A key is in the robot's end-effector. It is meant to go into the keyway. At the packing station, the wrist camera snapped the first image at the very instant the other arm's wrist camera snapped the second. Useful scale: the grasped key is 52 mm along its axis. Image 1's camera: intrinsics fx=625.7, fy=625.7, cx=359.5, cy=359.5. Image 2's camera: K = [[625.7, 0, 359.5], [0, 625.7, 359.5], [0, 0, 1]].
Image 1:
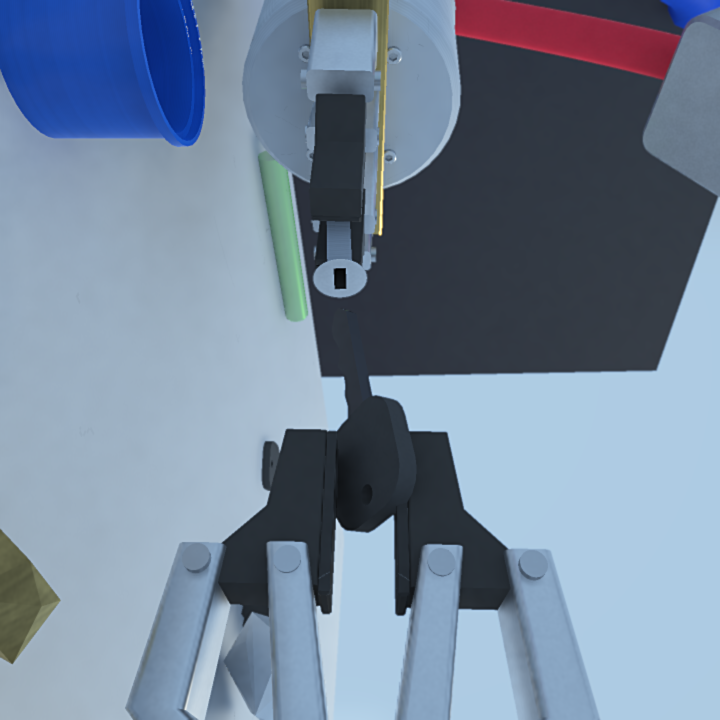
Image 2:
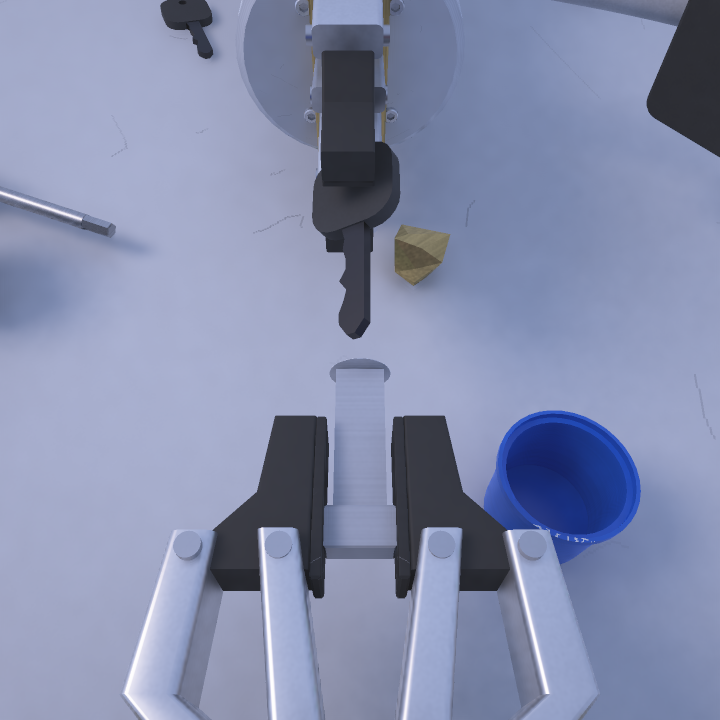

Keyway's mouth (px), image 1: (340, 278)
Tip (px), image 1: (341, 312)
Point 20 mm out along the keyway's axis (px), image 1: (342, 342)
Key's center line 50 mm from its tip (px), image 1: (377, 510)
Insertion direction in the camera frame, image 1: [-0.04, -0.79, 0.61]
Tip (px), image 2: (353, 336)
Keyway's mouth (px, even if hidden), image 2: (359, 374)
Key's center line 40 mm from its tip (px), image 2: (355, 191)
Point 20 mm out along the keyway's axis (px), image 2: (359, 298)
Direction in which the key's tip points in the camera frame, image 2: [0.00, 0.91, -0.42]
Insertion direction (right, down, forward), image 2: [0.00, 0.86, -0.52]
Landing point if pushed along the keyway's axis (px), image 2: (353, 373)
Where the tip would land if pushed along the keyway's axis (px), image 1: (340, 282)
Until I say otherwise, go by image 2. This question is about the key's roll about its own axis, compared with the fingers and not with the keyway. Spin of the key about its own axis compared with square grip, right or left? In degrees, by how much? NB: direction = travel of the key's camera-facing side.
Left, 31°
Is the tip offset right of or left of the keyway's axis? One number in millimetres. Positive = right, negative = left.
-1.4
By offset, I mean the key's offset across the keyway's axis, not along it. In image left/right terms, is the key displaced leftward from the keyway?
Yes
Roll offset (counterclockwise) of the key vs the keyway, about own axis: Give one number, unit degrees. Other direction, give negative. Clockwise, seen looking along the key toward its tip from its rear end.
-31
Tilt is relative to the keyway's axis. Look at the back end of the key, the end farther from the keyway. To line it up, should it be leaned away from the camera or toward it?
Away
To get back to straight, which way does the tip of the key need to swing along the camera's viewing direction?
Toward the camera
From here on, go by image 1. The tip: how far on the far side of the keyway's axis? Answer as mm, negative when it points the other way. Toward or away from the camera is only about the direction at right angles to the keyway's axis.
1.4
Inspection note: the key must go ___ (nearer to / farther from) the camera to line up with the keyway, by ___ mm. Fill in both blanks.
Nearer to, 1.4 mm
